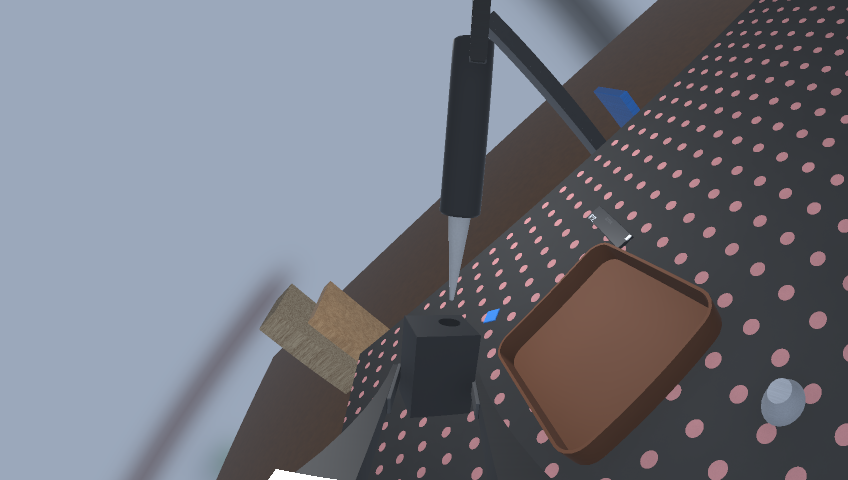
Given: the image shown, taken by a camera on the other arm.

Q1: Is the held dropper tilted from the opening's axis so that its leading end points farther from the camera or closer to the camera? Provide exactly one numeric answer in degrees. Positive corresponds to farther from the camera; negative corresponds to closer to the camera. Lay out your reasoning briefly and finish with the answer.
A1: If it were straight, the held dropper would be seen about 73° from end-on
It's seen about 69° from end-on
Its rear end leans 73 - 69 = 4° closer to the camera, so its leading end points farther from the camera
Final answer: 4
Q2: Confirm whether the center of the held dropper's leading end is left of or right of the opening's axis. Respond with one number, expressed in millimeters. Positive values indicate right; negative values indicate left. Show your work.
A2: Leading end at [451, 299], opening at [449, 322]
Gap along the axis ≈ 10.3 mm
Pushed straight in, it lands at [449, 322]
Its miss has a component of 0.4 px left
Scale that way ≈ 2.32 px/mm
Offset = 0.4 / 2.32 = 0.2 mm
Final answer: -0.2
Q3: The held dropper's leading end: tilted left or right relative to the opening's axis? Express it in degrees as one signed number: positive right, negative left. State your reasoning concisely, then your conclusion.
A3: Leading end at [451, 299]
50 mm back along its center line: [462, 181]
If it were straight, that would be at [463, 180]
The difference has a component of 0.3 px left
At about 2.5 px/mm, that's 0.3 / 2.5 = 0.1 mm
Its rear end leans asin(0.1 / 50) = 0° that way
Final answer: 0
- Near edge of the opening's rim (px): [449, 326]
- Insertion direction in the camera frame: [-0.08, 0.98, 0.16]
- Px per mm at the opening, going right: 2.3
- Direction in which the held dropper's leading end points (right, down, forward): [-0.08, 0.97, 0.22]
